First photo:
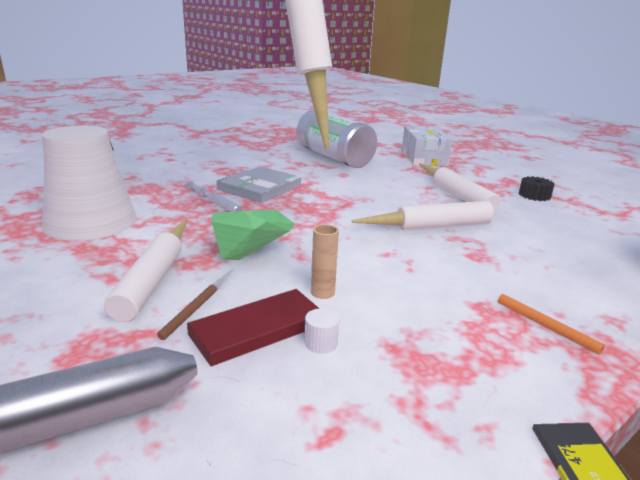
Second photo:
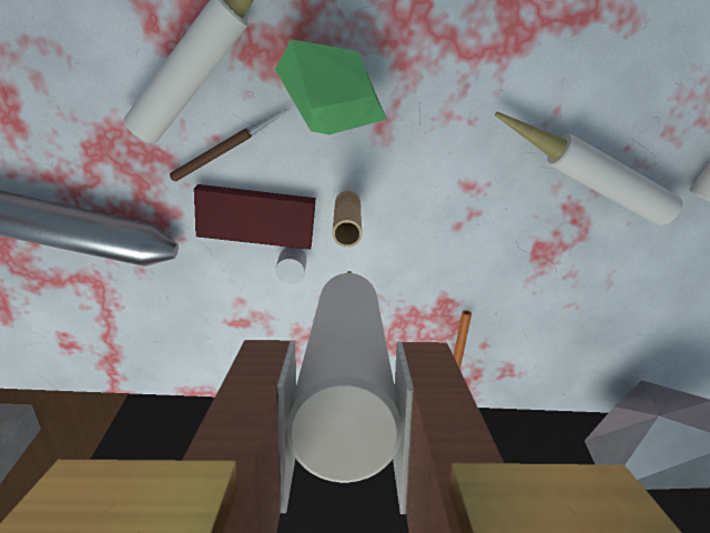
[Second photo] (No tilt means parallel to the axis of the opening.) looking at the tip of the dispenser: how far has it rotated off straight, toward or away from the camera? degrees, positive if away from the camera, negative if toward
+17°
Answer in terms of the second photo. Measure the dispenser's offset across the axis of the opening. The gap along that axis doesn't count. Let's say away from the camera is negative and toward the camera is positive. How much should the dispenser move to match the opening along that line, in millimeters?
-3.9 mm
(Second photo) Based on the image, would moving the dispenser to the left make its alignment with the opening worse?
No
